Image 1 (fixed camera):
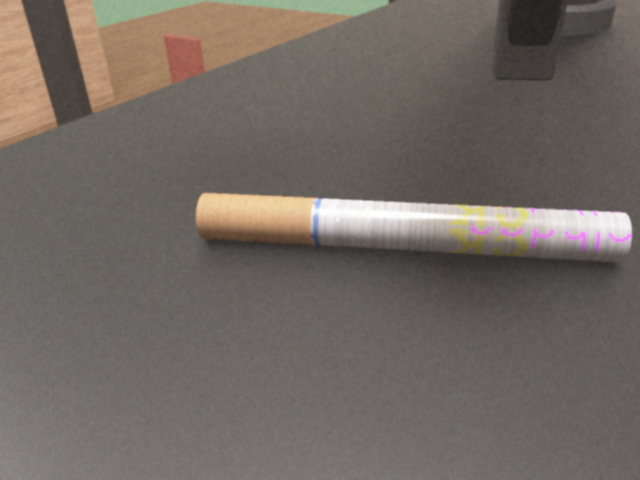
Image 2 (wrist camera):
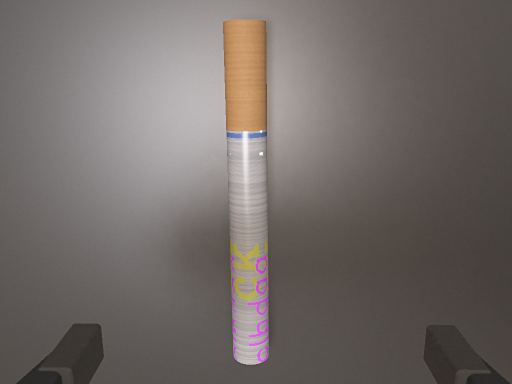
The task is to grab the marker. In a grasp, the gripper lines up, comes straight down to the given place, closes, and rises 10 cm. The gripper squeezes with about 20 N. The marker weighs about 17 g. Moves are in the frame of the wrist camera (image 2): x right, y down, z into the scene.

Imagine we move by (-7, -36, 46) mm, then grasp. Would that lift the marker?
No

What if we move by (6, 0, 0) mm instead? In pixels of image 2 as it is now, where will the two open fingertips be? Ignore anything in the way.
(124, 341) and (446, 342)

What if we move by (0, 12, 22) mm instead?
(124, 354) and (400, 356)

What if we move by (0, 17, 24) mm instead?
(126, 367) and (398, 369)

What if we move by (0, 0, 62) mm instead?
(151, 293) and (370, 294)
